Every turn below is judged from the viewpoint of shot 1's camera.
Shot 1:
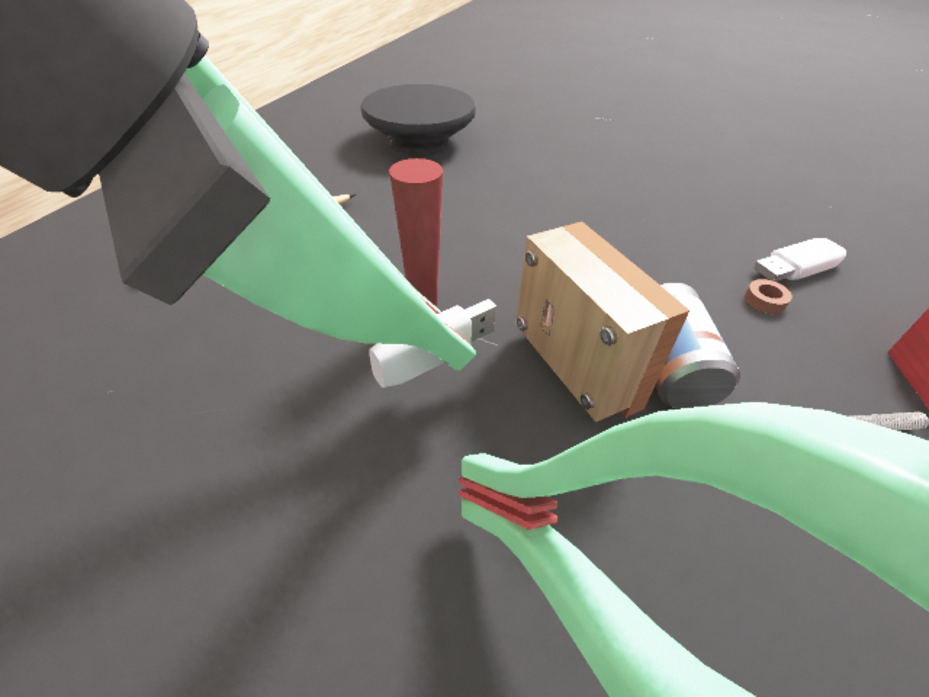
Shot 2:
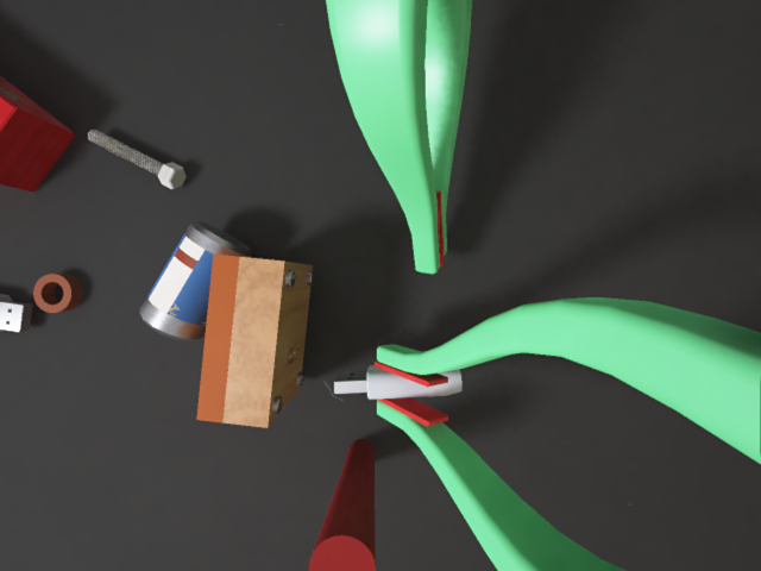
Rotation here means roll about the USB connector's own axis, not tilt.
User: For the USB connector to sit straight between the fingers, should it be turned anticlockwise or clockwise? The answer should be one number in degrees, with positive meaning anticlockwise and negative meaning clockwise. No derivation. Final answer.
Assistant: 0
